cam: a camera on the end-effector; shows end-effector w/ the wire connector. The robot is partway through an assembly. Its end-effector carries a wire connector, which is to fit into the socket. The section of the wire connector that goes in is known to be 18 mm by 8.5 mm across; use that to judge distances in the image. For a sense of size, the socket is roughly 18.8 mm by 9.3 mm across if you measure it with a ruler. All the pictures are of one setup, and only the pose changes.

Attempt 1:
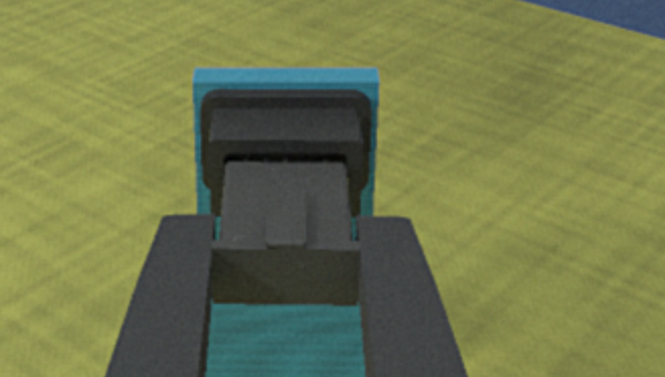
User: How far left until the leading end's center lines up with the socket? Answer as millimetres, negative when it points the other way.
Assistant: 0
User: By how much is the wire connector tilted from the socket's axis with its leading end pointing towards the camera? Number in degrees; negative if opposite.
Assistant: 0
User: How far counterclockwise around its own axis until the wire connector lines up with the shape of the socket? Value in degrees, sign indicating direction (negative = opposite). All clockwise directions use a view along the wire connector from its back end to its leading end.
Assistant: 0
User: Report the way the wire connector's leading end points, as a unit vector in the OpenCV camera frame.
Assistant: [0.04, -0.45, 0.89]
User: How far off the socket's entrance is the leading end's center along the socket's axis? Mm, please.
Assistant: 2 mm

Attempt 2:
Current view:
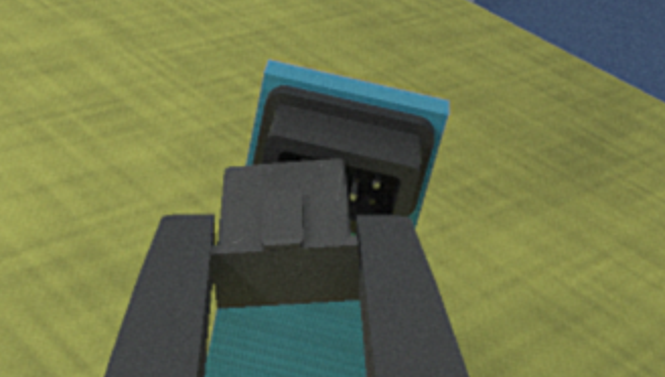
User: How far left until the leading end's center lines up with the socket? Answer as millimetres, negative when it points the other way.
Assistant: -7
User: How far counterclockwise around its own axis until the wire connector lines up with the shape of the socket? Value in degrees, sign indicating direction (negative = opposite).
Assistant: -15
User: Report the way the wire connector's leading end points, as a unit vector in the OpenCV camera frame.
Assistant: [0.04, -0.45, 0.89]
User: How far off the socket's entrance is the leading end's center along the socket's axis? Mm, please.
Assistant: 1 mm

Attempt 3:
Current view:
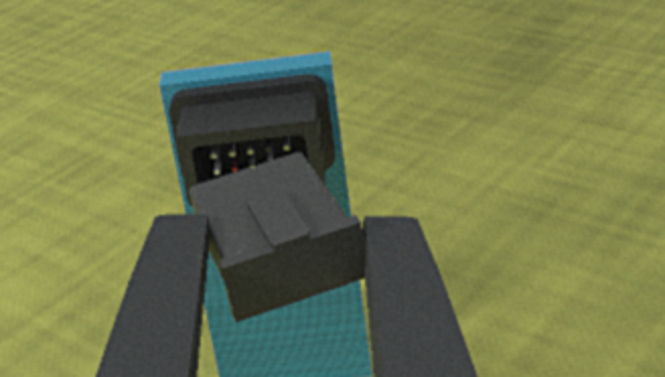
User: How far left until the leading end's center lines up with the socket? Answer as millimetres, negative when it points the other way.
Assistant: 0
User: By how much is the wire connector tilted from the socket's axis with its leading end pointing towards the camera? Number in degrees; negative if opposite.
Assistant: -4
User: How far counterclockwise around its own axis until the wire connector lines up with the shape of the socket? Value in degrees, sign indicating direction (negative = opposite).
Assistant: -3
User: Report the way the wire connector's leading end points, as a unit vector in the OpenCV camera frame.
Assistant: [-0.26, -0.38, 0.88]
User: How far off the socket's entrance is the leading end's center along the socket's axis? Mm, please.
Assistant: 15 mm

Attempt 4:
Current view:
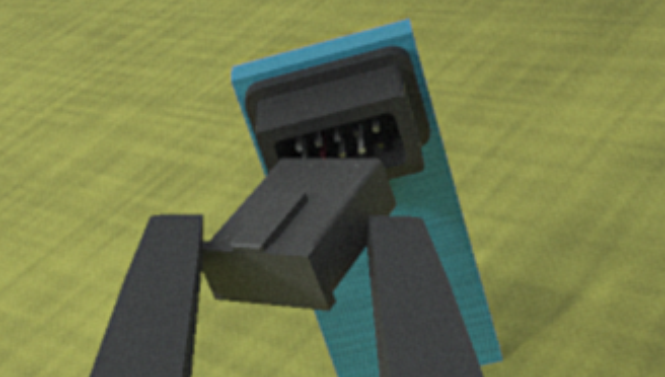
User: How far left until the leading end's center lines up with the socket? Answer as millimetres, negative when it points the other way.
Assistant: -1
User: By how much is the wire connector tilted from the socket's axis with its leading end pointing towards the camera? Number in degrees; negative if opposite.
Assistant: 6
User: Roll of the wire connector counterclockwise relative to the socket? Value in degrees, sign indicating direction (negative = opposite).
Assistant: 3
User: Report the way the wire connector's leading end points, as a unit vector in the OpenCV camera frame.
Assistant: [0.52, -0.52, 0.68]
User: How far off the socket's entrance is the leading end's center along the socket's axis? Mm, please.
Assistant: 5 mm

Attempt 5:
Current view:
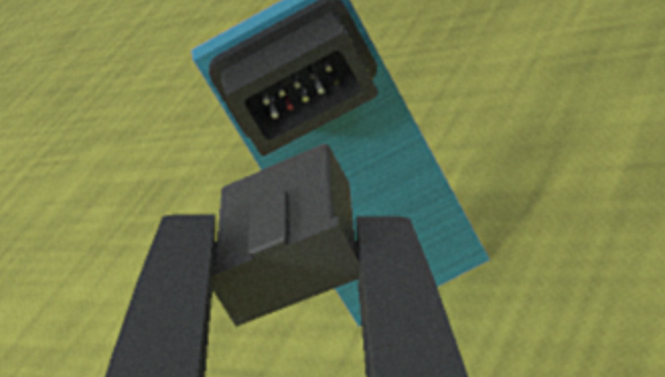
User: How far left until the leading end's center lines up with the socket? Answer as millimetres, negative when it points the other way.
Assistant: -7
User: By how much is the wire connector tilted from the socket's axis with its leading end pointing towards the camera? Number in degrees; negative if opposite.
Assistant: 0
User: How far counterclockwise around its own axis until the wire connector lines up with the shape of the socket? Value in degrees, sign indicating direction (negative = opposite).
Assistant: 1
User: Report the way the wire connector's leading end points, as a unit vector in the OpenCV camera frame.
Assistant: [0.04, -0.45, 0.89]
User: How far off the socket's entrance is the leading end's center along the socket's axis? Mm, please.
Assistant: 26 mm

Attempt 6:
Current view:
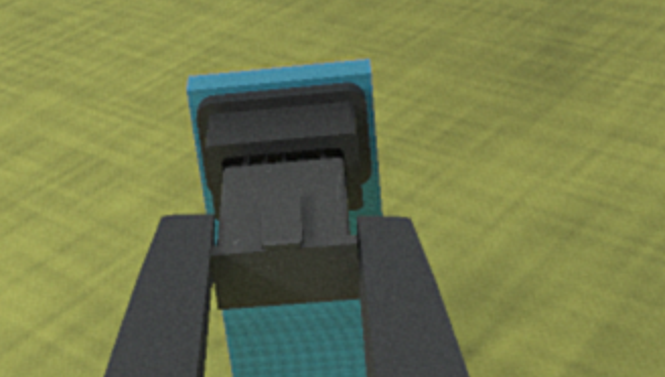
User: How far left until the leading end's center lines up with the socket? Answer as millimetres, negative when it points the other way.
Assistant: 0
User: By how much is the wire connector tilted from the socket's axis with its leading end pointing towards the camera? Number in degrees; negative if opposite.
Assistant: 0
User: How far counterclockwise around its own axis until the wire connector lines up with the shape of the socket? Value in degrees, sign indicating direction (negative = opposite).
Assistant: 0
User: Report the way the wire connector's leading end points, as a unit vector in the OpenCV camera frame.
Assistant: [0.04, -0.45, 0.89]
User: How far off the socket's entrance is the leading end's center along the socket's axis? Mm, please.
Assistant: 3 mm

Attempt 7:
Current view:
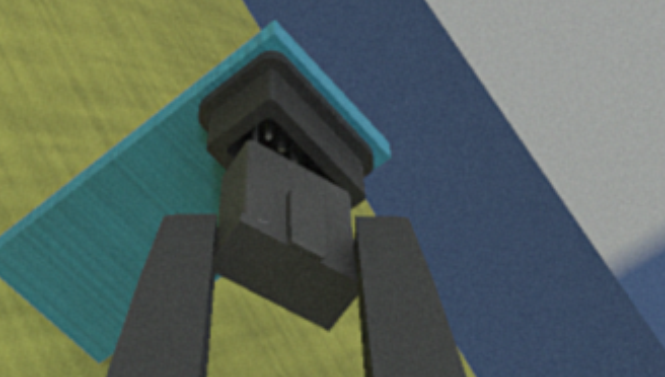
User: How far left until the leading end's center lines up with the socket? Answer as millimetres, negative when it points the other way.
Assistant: 0
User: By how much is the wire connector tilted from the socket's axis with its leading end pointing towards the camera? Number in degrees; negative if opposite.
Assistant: 0
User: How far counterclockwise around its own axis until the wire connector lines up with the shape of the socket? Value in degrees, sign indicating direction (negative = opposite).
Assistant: -18
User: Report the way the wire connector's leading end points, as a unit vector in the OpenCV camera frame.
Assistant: [0.04, -0.45, 0.89]
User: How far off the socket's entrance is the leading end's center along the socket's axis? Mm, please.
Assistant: 4 mm

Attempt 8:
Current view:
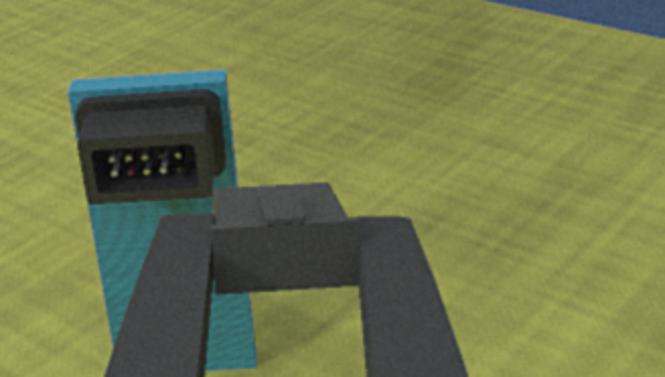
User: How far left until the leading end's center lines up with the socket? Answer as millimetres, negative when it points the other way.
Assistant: 22
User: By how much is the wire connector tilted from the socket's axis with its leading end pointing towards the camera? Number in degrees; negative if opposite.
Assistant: -18
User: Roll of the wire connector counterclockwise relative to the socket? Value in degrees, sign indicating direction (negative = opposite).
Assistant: -3
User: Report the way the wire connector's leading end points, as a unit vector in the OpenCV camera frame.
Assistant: [-0.05, -0.16, 0.99]
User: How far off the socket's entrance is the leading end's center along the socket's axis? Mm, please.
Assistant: 31 mm
